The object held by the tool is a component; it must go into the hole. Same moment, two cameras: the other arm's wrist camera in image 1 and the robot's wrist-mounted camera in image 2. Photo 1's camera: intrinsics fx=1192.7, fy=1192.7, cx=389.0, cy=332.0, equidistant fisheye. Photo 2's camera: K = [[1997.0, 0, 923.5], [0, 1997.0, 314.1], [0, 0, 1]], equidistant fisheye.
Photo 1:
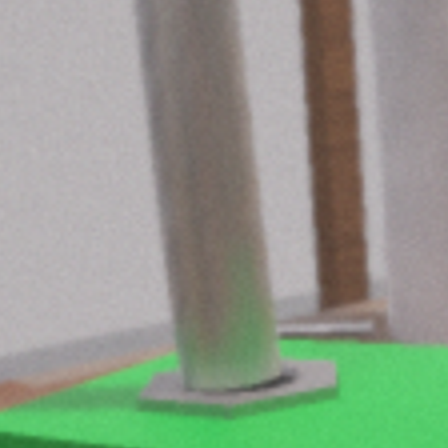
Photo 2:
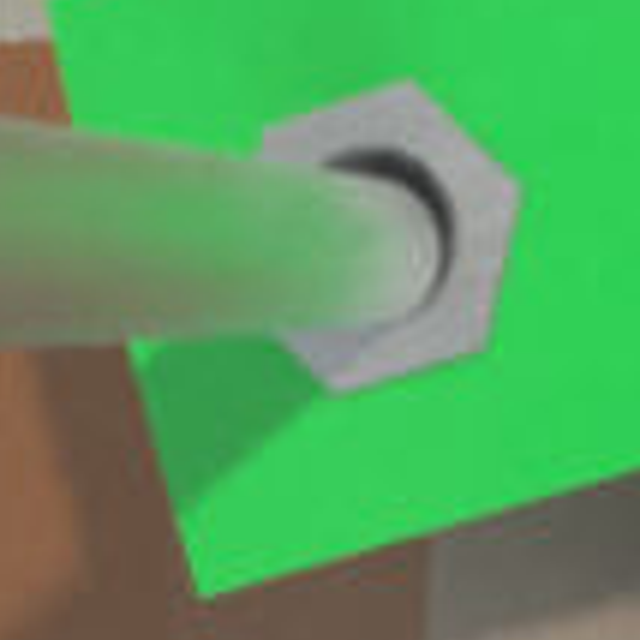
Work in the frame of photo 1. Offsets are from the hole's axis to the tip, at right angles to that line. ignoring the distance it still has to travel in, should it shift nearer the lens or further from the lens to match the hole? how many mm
further from the lens, 0.8 mm

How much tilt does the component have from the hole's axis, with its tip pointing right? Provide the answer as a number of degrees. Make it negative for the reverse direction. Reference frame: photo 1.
3

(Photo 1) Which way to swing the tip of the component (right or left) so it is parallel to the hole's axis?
left
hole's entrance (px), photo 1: (240, 378)
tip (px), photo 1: (231, 377)
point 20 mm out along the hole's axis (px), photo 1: (227, 212)
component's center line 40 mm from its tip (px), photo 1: (190, 41)
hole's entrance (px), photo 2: (370, 236)
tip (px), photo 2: (369, 252)
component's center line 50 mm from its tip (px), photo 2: (93, 237)
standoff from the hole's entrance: 0.4 mm
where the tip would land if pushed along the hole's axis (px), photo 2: (370, 253)
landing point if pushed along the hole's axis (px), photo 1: (231, 381)

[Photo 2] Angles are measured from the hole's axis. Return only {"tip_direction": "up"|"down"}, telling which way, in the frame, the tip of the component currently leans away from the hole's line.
{"tip_direction": "up"}

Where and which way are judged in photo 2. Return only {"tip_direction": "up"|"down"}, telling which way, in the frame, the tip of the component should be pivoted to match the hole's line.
{"tip_direction": "down"}
